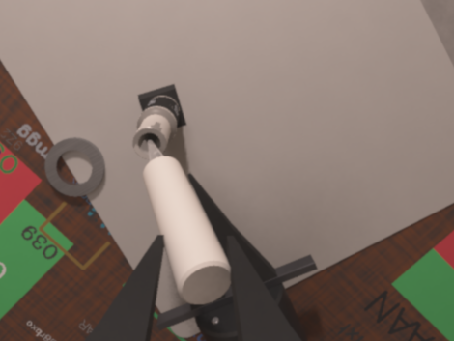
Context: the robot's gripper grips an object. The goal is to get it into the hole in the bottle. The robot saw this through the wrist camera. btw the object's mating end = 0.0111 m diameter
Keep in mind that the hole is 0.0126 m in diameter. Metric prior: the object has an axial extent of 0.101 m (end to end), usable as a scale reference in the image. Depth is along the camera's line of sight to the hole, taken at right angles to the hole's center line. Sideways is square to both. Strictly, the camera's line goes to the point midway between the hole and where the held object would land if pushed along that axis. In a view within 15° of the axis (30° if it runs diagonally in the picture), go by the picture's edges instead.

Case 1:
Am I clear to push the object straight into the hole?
No. Swing the object's back end 20.2 deg to the left and 4.2 deg nearer to the camera, pivoting on its tip. Move the object 0.0022 m further from the camera. Then slide it straight in.
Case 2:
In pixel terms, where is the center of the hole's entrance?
(149, 143)
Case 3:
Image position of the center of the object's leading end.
(149, 141)
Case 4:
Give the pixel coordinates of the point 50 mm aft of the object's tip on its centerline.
(170, 194)
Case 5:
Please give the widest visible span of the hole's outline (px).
23 px
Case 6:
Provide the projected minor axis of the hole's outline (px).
22 px
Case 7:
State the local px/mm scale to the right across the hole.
1.8
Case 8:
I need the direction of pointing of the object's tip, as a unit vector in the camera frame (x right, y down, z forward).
[-0.28, -0.42, 0.87]
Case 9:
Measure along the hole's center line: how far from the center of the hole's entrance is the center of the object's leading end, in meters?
0.0030 m
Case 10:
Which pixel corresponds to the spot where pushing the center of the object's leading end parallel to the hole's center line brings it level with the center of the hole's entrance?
(150, 140)
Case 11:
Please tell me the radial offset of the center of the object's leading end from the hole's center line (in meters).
0.0022 m
